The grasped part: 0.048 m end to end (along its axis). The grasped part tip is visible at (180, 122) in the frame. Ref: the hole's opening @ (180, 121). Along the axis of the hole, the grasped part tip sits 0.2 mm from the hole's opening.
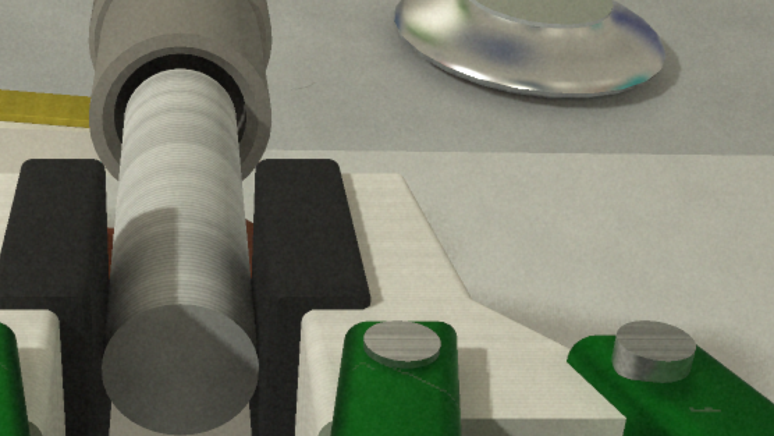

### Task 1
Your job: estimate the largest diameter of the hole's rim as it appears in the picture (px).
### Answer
133 px
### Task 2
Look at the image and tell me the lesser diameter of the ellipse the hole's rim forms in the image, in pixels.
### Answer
124 px
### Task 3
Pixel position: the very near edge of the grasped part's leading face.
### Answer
(180, 68)
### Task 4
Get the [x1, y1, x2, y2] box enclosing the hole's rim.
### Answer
[113, 58, 246, 182]
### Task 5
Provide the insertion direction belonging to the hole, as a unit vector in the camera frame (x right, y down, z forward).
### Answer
[0.00, -0.53, 0.84]
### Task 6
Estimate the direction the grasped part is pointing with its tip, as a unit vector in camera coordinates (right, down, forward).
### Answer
[0.00, -0.53, 0.84]
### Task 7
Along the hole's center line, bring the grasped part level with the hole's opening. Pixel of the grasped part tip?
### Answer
(180, 121)
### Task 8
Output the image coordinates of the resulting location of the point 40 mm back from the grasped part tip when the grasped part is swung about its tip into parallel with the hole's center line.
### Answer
(180, 316)
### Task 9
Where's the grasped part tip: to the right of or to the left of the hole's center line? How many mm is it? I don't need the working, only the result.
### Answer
0 mm
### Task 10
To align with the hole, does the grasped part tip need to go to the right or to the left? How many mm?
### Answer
0 mm
